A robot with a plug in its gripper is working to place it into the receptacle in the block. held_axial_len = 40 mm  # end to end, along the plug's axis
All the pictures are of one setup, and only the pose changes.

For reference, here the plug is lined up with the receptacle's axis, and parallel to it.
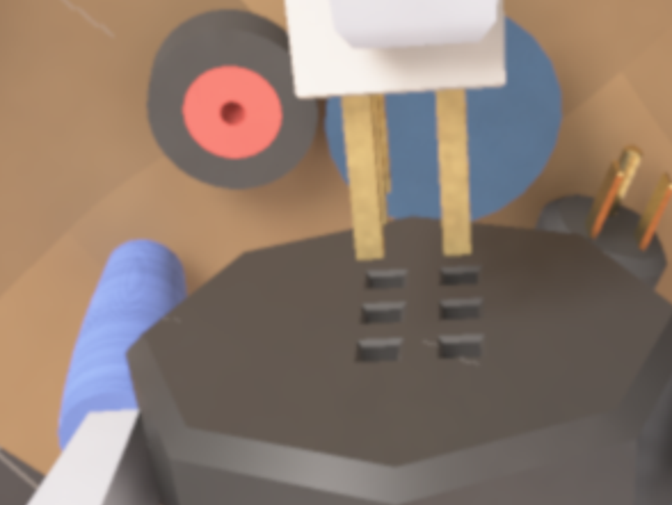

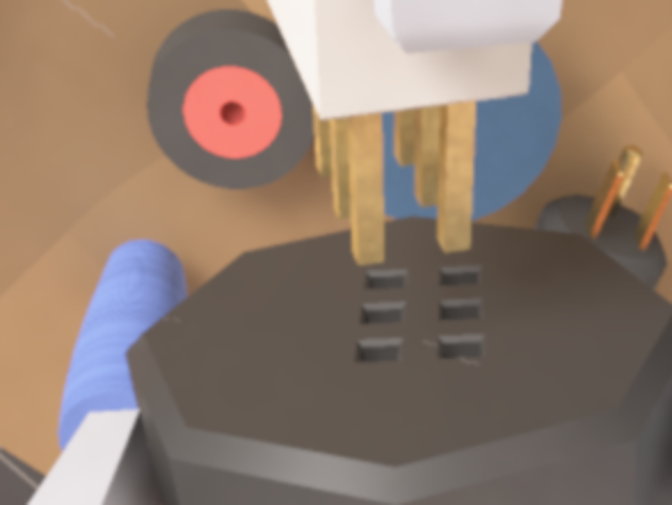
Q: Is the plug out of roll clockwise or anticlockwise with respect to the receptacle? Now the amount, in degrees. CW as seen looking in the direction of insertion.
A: Anticlockwise, 16.0 degrees
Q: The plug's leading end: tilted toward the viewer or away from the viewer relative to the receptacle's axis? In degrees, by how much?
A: Away, 9.1 degrees
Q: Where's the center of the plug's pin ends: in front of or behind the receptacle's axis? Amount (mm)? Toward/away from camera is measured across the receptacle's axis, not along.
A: In front, 2 mm
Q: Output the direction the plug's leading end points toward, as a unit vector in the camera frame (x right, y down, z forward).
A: [0.01, 0.70, 0.71]

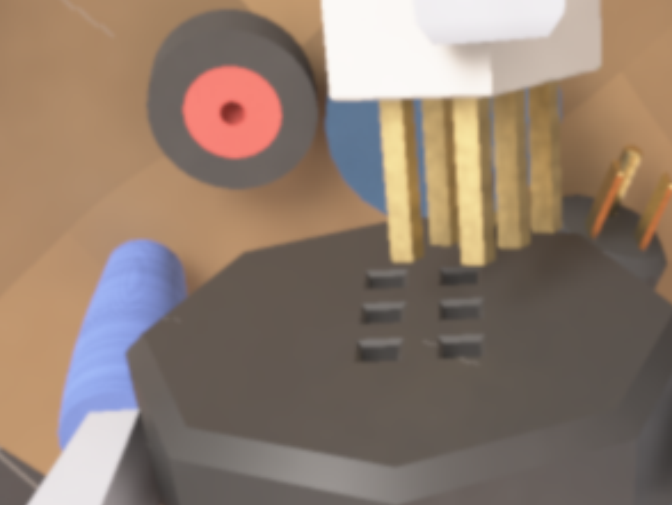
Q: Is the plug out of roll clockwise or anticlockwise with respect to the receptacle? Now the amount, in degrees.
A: Clockwise, 27.8 degrees
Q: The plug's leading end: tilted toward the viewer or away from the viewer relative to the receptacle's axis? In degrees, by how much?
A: Toward, 12.4 degrees
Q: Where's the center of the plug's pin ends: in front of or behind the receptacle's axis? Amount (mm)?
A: Behind, 7 mm
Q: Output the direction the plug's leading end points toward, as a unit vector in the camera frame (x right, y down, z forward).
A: [0.08, 0.91, 0.41]

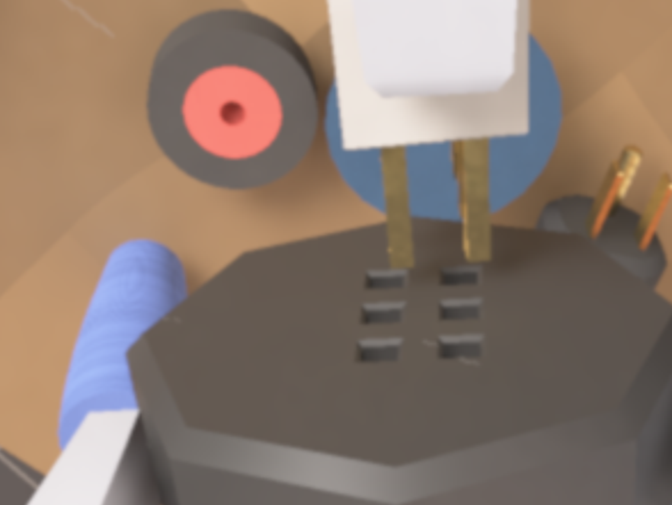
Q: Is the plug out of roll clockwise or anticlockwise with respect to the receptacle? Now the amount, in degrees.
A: Anticlockwise, 4.5 degrees
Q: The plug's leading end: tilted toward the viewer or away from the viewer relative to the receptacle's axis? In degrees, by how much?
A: Away, 10.8 degrees
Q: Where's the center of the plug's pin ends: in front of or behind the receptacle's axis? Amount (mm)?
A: Behind, 14 mm
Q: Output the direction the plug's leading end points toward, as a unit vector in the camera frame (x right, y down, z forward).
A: [0.07, 0.68, 0.73]

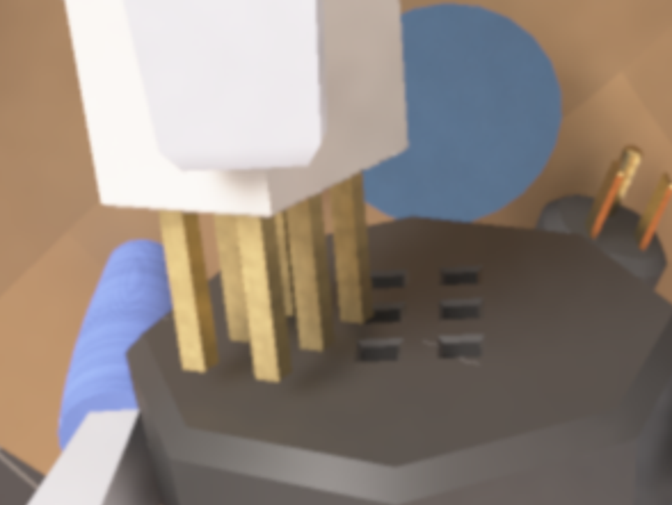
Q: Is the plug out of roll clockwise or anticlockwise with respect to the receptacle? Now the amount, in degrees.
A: Clockwise, 23.9 degrees
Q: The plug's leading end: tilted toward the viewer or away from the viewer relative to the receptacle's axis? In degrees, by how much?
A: Toward, 7.5 degrees
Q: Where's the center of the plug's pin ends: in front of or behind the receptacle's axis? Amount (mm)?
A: In front, 7 mm
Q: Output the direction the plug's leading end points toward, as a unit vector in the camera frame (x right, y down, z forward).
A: [0.06, 0.87, 0.48]

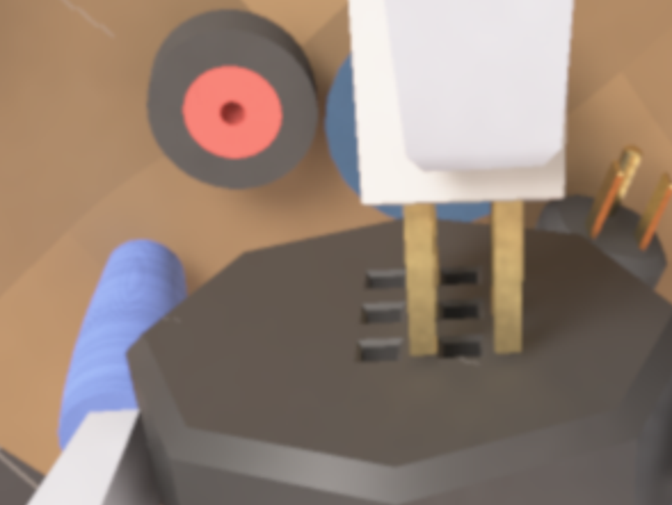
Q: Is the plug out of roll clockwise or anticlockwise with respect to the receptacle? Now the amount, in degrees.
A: 0.0 degrees
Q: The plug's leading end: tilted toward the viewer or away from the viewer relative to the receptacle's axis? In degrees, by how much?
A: Toward, 1.8 degrees
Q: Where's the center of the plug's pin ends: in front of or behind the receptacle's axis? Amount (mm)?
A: In front, 2 mm
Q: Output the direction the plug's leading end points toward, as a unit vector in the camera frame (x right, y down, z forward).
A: [0.05, 0.82, 0.57]

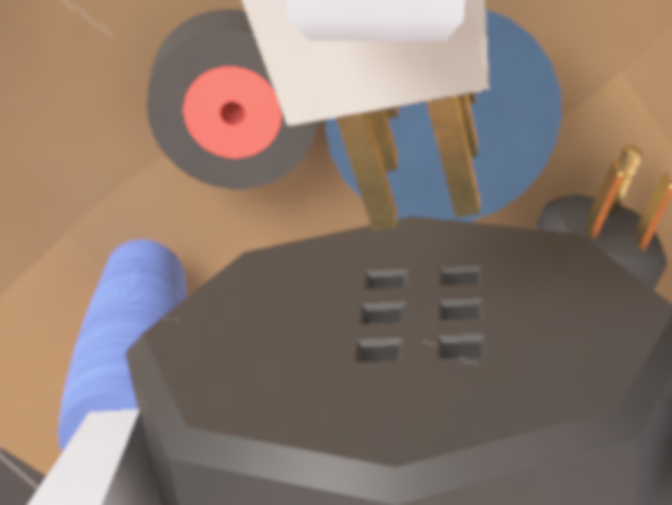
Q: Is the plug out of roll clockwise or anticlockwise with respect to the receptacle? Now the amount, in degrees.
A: Clockwise, 1.6 degrees
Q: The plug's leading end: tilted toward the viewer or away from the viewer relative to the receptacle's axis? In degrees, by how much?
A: Away, 20.0 degrees
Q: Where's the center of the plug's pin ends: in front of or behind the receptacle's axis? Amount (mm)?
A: Behind, 5 mm
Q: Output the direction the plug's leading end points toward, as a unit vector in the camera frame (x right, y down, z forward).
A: [0.22, 0.54, 0.82]

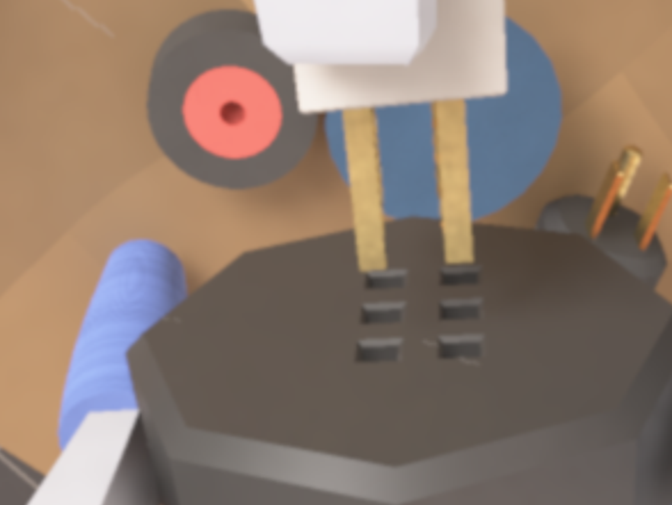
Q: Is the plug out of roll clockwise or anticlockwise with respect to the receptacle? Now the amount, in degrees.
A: Anticlockwise, 3.5 degrees
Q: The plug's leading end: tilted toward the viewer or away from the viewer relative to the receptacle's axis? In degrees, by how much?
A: Toward, 0.2 degrees
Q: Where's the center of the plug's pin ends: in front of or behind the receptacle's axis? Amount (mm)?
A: 0 mm
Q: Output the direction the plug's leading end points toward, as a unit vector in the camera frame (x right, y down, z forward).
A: [0.08, 0.80, 0.59]
